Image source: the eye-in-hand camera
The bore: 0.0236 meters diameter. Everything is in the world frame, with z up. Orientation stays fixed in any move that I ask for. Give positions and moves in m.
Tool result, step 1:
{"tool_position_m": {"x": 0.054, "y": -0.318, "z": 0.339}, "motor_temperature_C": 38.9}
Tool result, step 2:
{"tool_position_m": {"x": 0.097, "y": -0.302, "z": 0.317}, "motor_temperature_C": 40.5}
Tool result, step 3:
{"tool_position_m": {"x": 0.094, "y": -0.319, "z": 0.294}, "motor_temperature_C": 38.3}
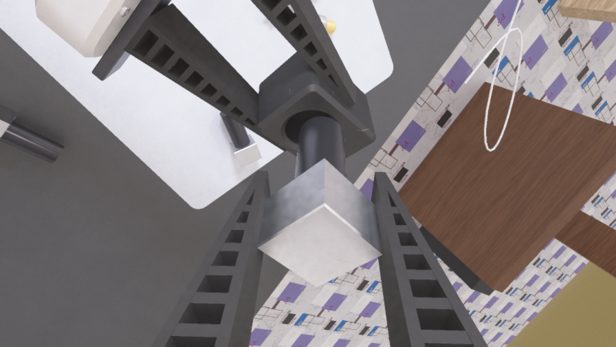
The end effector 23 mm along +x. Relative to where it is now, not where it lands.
{"x": 0.023, "y": 0.000, "z": 0.000}
